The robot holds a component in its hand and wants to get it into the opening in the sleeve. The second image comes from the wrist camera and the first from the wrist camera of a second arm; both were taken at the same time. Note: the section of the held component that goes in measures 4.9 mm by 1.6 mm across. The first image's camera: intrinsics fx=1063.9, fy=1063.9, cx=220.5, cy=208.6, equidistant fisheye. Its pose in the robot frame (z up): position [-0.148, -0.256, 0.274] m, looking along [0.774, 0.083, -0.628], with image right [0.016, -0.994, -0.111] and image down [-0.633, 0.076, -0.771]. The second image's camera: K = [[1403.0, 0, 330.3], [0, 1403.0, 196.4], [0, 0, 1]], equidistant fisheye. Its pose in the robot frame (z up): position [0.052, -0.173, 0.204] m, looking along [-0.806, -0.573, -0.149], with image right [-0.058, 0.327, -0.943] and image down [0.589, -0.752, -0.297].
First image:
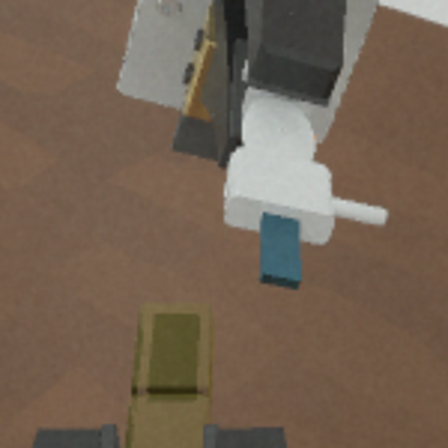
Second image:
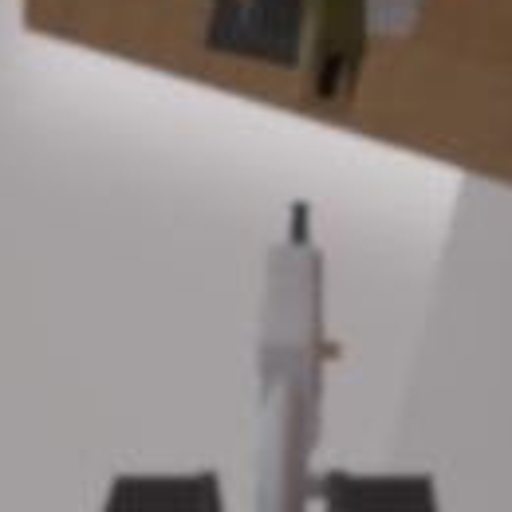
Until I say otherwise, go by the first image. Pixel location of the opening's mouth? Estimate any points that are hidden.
(177, 319)
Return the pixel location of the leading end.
(280, 281)
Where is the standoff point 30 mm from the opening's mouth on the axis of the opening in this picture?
(188, 171)
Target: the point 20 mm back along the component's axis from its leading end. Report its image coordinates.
(279, 185)
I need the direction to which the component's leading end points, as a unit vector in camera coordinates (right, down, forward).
[-0.04, 0.61, -0.79]
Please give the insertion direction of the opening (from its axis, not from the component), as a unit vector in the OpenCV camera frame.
[-0.02, 0.60, -0.80]
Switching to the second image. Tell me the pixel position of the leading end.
(301, 220)
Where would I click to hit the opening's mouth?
(330, 76)
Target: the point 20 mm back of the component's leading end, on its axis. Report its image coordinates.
(290, 368)
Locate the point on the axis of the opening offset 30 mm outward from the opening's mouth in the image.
(321, 282)
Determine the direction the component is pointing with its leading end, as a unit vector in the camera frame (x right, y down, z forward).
[0.03, -0.61, 0.79]
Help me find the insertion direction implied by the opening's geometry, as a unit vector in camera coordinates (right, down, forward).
[0.02, -0.60, 0.80]
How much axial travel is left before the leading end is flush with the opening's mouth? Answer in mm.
6.9 mm
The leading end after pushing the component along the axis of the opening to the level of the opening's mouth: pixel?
(304, 178)
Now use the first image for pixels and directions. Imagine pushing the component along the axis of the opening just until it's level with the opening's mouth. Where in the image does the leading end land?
(281, 321)
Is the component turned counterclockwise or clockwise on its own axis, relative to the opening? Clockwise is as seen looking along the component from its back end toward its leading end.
Counterclockwise
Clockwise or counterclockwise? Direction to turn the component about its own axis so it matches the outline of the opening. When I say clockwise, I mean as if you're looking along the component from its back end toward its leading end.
Clockwise
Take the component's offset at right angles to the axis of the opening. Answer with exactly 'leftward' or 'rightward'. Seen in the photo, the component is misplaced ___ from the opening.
rightward
